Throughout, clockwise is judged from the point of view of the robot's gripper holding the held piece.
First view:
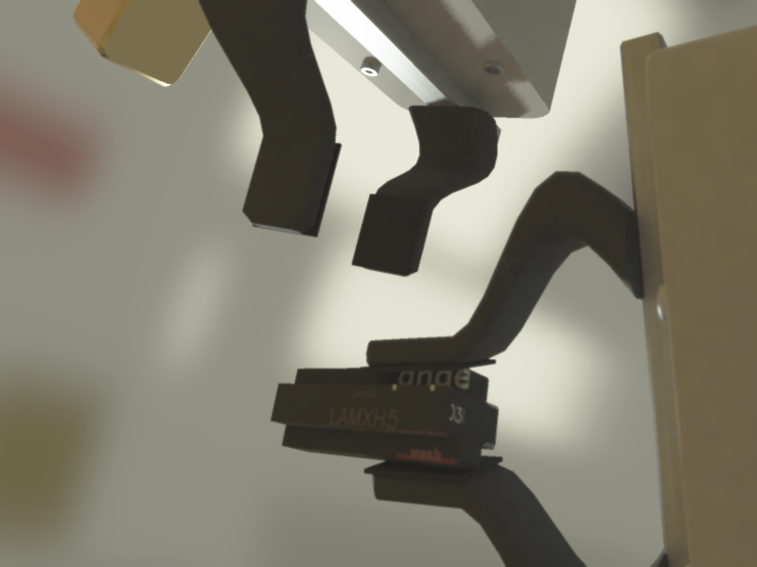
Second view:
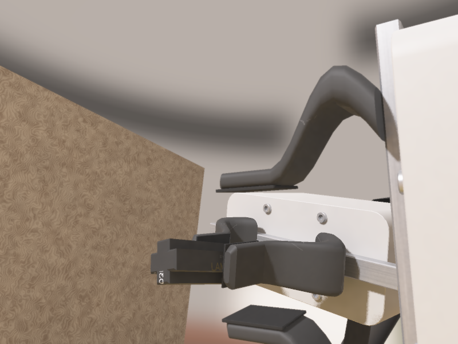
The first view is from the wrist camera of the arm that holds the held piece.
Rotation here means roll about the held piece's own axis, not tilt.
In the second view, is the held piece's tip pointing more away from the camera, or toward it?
toward
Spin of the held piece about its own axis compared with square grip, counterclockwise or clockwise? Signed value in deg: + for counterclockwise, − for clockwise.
-19
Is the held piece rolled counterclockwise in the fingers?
no
